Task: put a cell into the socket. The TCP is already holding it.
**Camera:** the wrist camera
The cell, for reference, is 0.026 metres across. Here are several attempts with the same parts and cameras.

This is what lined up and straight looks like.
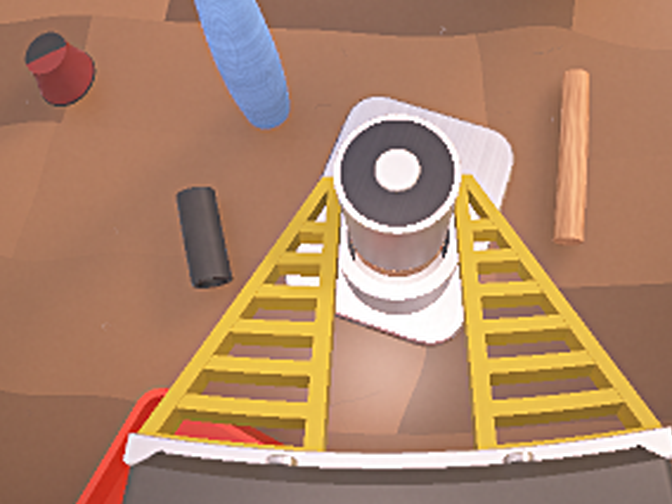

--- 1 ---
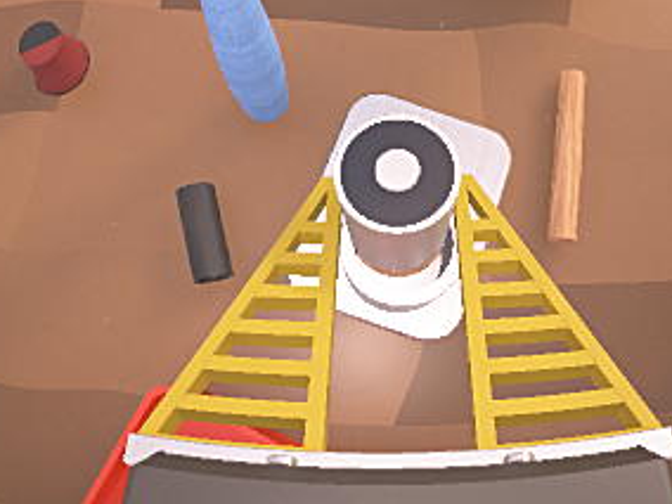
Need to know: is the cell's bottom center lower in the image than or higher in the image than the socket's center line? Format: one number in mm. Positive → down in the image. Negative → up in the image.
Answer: -1.6
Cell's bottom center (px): x=398, y=231

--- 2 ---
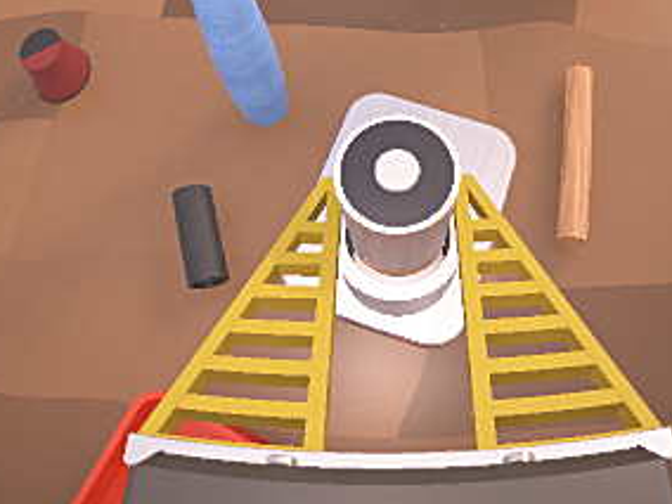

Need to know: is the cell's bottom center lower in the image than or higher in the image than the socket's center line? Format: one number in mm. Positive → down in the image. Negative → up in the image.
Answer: -1.0
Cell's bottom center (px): x=398, y=231

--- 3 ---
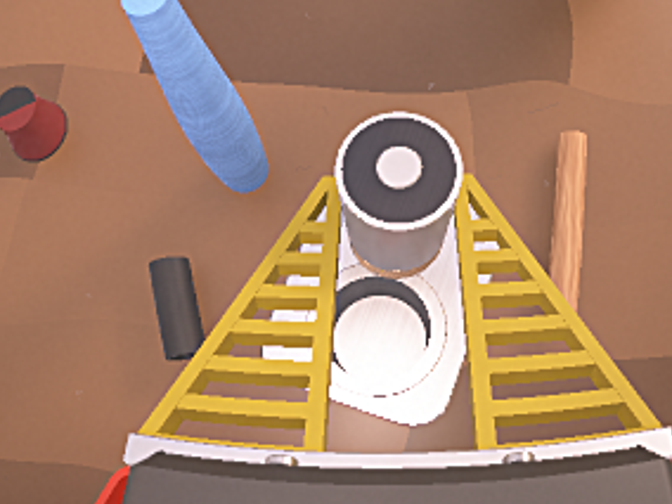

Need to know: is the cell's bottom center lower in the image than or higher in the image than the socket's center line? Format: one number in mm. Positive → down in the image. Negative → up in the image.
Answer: -26.2
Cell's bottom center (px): x=396, y=233

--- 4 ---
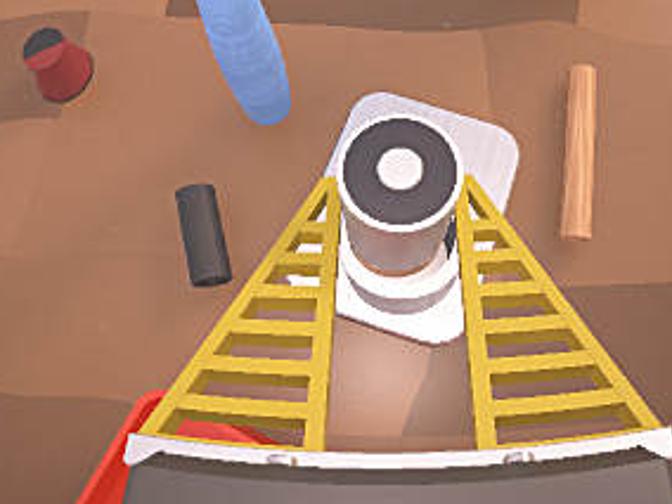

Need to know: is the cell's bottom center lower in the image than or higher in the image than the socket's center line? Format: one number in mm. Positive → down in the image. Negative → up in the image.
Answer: -0.2
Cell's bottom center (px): x=395, y=232

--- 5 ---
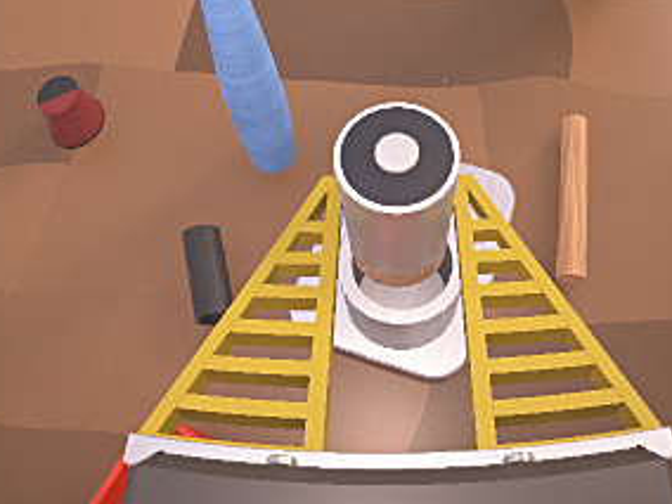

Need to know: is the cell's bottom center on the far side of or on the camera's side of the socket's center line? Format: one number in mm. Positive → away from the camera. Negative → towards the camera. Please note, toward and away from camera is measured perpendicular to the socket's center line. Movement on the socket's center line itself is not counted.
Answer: 1.6
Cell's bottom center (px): x=398, y=242

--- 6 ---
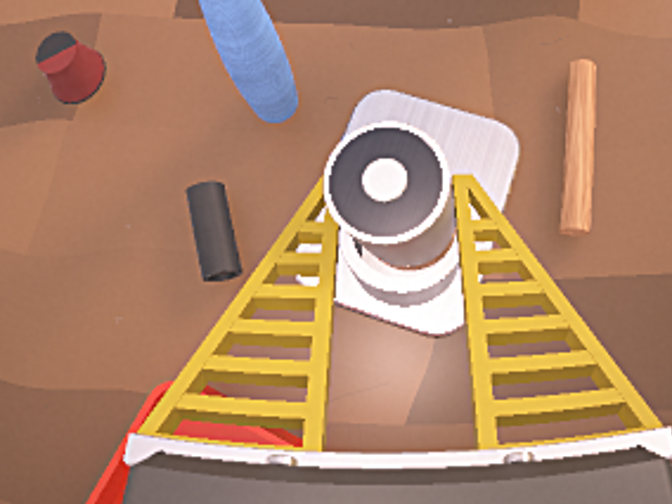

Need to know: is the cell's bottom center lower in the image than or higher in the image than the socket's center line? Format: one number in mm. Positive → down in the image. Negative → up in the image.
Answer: 0.3
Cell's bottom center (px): x=410, y=224

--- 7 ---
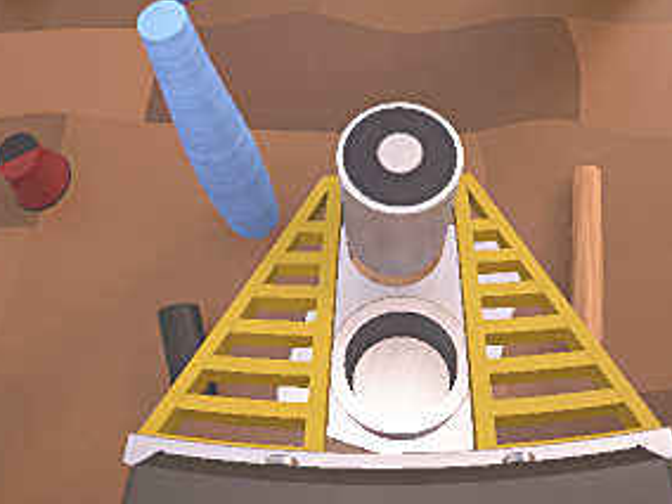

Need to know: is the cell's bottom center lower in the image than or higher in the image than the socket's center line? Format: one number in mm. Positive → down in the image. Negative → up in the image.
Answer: -33.4
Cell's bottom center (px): x=395, y=242
